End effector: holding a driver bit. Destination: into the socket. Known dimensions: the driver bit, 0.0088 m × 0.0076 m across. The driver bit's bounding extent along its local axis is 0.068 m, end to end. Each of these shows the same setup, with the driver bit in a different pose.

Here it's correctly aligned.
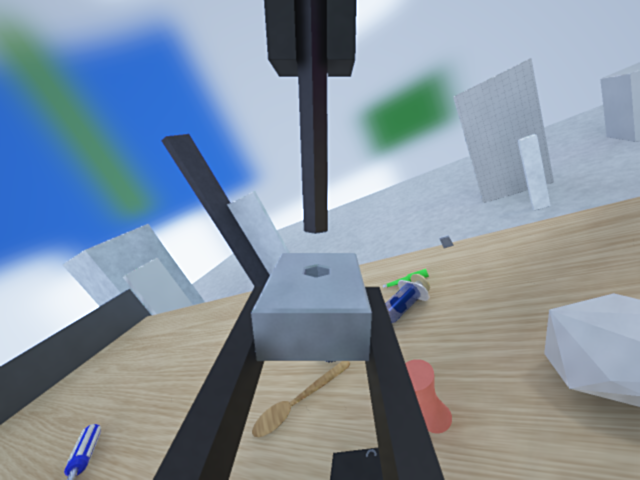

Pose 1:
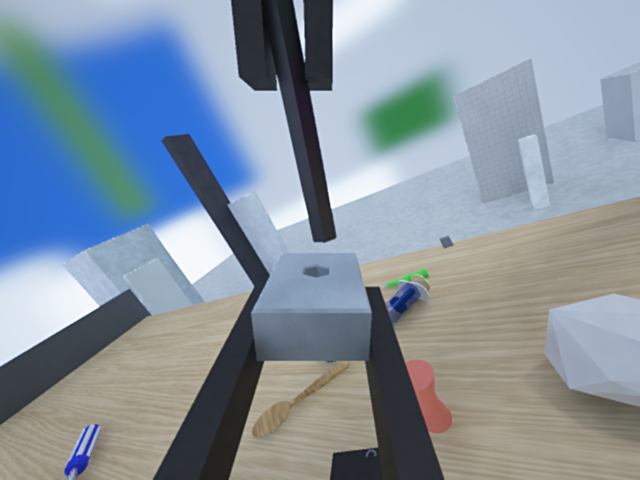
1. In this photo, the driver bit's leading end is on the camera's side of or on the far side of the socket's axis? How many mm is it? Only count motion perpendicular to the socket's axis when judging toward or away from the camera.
0 mm
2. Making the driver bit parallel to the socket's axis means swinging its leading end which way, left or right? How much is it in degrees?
Left, 10°
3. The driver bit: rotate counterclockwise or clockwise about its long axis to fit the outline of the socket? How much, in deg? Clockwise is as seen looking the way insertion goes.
0°
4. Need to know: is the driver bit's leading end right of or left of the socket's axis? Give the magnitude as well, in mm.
Right, 3 mm
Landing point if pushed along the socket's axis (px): [325, 270]

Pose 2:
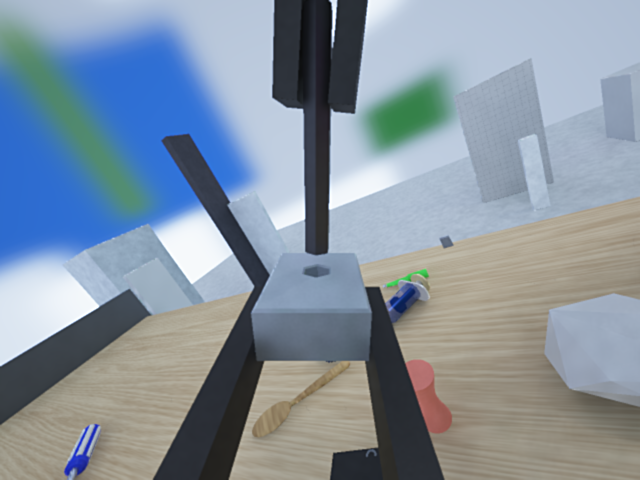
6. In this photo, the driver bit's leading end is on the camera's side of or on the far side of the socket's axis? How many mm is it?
Far side, 3 mm
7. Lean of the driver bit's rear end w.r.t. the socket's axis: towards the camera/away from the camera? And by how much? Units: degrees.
Away, 1°
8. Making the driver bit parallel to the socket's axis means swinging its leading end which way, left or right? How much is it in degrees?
Right, 1°
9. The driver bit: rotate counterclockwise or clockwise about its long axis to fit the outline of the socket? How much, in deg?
Counterclockwise, 5°
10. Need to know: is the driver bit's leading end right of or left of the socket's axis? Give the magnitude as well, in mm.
0 mm
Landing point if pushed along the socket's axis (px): [317, 266]

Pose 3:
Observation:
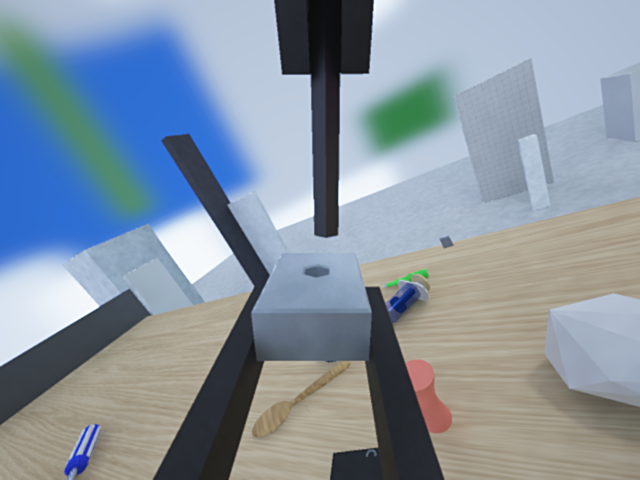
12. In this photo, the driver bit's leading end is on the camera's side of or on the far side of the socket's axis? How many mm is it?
Camera's side, 1 mm
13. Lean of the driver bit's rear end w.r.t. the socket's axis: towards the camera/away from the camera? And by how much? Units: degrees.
0°
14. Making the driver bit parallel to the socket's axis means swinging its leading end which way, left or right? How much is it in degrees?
0°
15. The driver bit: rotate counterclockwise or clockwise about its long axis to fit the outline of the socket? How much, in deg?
0°
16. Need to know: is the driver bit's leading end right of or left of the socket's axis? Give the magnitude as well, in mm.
Right, 3 mm
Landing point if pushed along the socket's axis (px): [326, 271]
